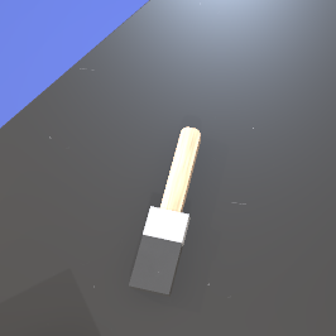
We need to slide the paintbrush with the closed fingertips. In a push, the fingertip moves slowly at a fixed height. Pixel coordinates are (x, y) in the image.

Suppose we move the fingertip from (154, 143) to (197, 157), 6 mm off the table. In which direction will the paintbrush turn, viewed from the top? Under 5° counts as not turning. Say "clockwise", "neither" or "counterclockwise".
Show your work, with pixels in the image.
In the image, it goes mostly right.
The center of mass is at (169, 216).
The push's line passes above the center of mass.
Pushing right, above the center of mass, turns it clockwise.
Answer: clockwise
